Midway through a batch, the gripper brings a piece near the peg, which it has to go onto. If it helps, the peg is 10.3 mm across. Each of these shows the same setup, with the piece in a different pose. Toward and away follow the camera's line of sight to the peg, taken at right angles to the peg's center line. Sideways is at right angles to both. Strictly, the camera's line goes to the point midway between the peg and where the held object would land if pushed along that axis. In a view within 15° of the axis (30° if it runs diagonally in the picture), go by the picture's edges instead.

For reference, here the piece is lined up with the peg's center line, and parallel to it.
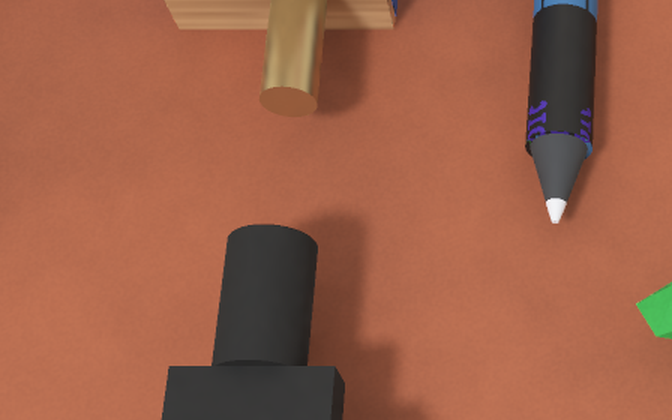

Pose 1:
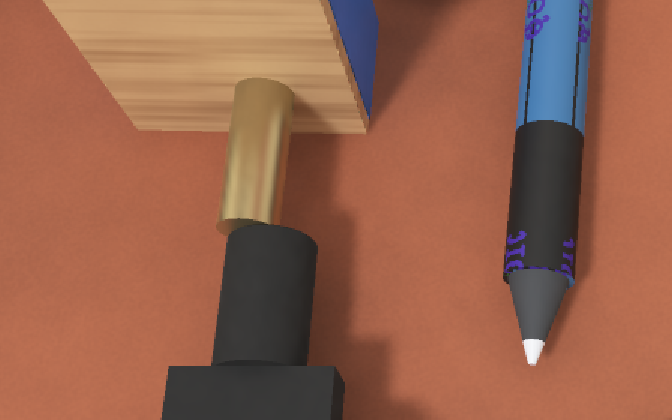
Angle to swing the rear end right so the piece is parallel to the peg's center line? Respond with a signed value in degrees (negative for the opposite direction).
-1

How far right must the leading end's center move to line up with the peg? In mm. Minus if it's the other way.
-4.4

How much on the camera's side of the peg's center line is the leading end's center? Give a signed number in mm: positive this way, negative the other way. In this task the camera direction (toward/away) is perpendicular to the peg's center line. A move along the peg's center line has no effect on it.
-2.9

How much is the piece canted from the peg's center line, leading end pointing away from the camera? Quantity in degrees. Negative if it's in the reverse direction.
3
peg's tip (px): (247, 230)

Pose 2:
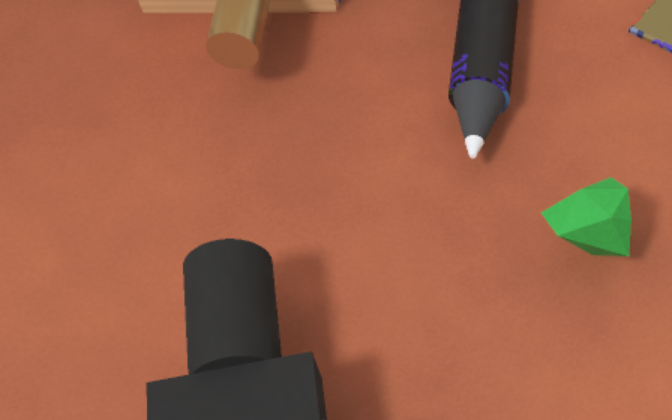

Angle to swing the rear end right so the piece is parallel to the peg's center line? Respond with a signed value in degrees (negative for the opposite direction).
-11

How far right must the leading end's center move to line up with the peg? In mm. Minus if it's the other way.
-6.8

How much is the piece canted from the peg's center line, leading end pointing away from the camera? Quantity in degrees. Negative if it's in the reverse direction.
5
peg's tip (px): (232, 51)

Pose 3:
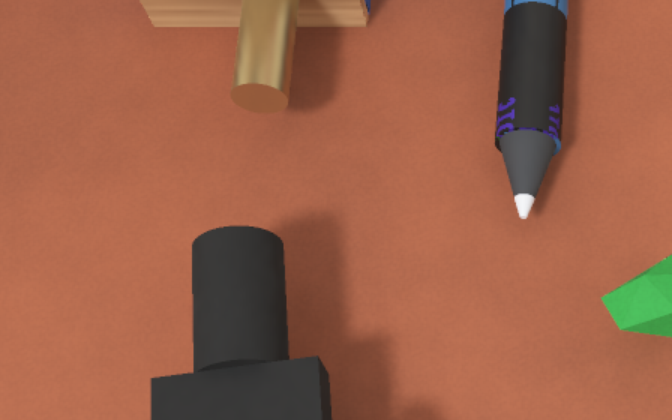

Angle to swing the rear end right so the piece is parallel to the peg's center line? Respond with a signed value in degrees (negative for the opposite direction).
-7

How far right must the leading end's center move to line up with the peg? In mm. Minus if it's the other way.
0.7

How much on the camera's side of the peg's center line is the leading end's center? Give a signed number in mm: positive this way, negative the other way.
1.6

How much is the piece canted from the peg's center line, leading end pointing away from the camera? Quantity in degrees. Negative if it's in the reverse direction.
3
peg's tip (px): (259, 98)

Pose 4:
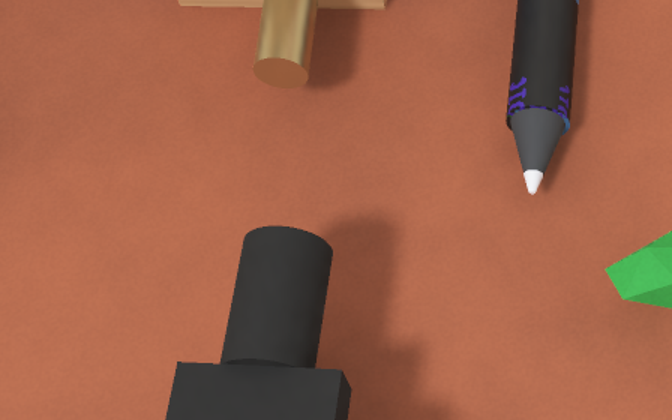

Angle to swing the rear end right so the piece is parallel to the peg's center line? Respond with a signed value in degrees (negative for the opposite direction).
2

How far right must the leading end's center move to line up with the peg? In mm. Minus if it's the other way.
-5.5

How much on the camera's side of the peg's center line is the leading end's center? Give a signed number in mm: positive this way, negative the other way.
7.4

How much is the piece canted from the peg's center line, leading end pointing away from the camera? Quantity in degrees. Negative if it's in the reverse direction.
1
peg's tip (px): (280, 73)
